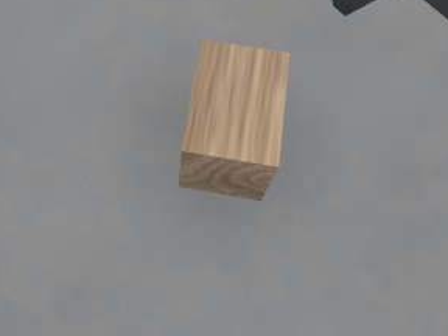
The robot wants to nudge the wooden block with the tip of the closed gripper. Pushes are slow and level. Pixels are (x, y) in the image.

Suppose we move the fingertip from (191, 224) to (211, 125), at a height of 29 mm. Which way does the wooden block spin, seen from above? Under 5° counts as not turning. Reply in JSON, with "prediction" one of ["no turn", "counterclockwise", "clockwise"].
{"prediction": "clockwise"}

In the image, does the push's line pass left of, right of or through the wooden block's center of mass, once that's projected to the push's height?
Left of it
